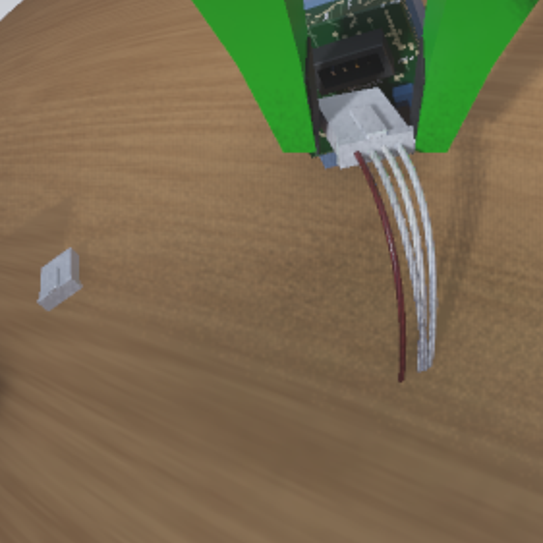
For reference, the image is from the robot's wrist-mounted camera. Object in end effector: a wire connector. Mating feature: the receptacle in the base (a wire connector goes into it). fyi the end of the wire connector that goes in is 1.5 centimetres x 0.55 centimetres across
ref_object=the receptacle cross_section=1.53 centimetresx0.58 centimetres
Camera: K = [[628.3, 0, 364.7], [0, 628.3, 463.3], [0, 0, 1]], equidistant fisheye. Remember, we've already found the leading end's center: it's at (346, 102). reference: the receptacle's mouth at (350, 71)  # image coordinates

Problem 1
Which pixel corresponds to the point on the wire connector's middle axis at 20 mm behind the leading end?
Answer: (376, 147)
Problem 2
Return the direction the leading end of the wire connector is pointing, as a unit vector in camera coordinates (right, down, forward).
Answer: [-0.33, -0.85, 0.41]
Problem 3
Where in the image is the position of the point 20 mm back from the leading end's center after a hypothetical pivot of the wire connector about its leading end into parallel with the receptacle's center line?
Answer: (345, 152)
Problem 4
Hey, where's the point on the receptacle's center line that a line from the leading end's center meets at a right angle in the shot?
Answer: (350, 94)
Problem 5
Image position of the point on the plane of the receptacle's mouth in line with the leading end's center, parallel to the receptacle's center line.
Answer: (347, 78)
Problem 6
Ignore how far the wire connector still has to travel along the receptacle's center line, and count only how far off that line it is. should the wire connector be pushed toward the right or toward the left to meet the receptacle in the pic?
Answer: toward the right
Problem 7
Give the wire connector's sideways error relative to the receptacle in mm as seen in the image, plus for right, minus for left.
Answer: -0.8 mm
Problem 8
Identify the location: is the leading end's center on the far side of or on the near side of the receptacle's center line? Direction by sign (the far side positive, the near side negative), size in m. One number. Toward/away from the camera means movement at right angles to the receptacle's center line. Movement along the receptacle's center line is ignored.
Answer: 0.0023
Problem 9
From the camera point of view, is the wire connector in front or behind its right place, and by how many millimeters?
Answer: Behind, 2.3 mm
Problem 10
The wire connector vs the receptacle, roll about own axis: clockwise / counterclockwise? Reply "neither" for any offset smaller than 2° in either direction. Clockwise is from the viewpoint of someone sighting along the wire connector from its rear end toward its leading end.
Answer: clockwise
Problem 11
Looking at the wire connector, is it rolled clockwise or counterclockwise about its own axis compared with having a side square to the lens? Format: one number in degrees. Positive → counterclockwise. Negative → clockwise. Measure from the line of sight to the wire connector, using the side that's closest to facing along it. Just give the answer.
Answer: -25
